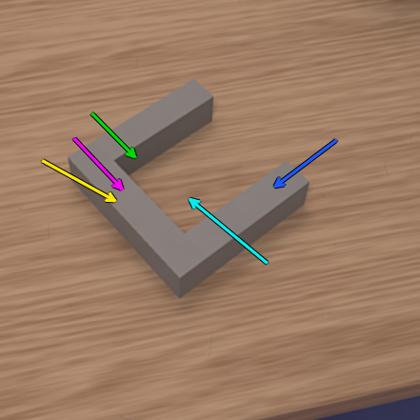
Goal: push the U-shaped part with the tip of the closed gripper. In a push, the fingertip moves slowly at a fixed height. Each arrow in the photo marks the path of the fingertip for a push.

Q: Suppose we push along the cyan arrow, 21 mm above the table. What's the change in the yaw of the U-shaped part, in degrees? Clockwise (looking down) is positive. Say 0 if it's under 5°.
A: 0
